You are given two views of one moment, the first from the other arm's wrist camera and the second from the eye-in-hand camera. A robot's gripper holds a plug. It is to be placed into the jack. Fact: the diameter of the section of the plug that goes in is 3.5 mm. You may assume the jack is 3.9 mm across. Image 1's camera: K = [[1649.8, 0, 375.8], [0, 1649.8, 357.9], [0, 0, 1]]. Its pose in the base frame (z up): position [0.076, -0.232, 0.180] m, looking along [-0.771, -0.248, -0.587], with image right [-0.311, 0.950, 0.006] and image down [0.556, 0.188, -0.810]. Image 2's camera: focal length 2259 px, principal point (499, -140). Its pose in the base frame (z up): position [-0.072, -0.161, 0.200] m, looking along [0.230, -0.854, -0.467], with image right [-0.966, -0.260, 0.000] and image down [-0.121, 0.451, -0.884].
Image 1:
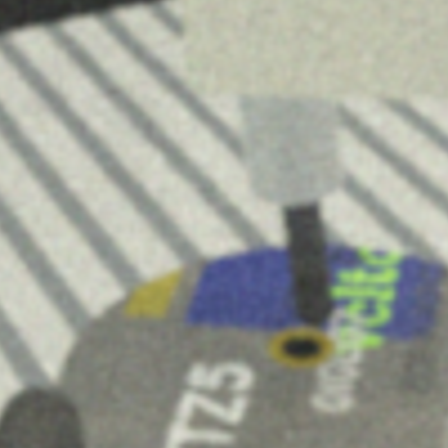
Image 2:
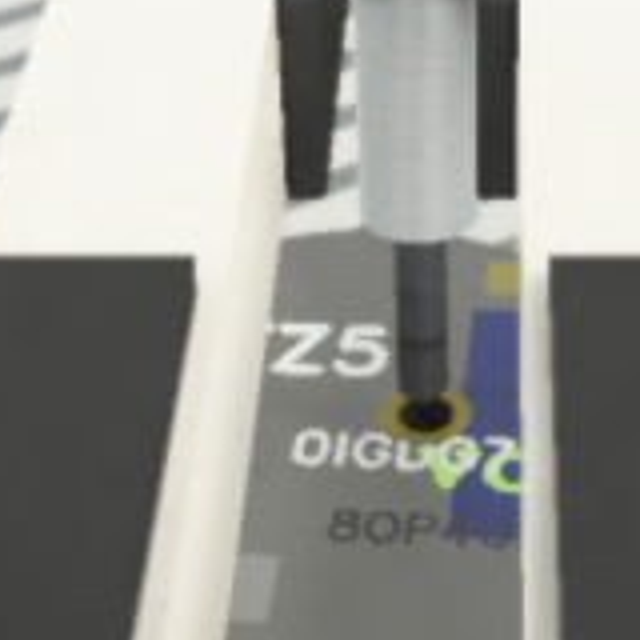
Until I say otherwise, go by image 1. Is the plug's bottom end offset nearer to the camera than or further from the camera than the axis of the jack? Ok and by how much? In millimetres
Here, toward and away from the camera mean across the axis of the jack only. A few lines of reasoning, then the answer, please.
Image 1: tip at (317, 318), jack at (301, 348)
Image 2: tip at (423, 391), jack at (426, 414)
Let g be the gap along the axis, d the offset away from image 1's camera, and s the offset to the right in image 1
s ≈ 1.4 mm
In image 1 it looks 2.5 mm out along the axis: 0.81 g + 0.58 d = 2.5
In image 2 it looks -0.2 mm across the axis (right is positive): 1.0 d + 0.06 s = -0.2
Solving: g = 3.3 mm, d = -0.3 mm
Final answer: Nearer, 0.3 mm
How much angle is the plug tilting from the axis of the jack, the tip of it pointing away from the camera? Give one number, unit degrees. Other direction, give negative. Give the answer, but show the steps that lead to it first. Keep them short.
Tip at (317, 318)
20 mm back along its center line: (288, 116)
If it were straight, that would be at (313, 115)
The difference has a component of 1.0 px further from the camera
At about 5.77 px/mm, that's 1.0 / 5.77 = 0.2 mm
Its back end leans asin(0.2 / 20) = 1° that way, so its tip points nearer to the camera
Final answer: -1
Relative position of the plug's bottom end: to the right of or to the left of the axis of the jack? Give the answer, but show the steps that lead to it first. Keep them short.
Tip at (317, 318), jack at (301, 348)
Gap along the axis ≈ 3.3 mm
Pushed straight in, it lands at (317, 349)
Its miss has a component of 15.9 px to the right
Scale that way ≈ 11.2 px/mm
Offset = 15.9 / 11.2 = 1.4 mm
Final answer: Right
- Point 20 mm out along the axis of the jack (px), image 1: (296, 150)
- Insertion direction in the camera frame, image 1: [-0.01, 0.81, 0.59]
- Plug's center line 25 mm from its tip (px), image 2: (417, 58)
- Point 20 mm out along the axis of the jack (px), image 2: (421, 175)
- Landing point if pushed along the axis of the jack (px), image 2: (424, 428)
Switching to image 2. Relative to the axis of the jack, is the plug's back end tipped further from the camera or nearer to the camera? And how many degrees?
Further, 6°
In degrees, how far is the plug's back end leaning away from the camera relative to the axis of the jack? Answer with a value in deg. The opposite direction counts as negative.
6
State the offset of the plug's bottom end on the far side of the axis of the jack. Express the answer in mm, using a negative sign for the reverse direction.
-1.4
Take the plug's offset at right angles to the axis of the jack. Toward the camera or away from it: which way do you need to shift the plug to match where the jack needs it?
Away
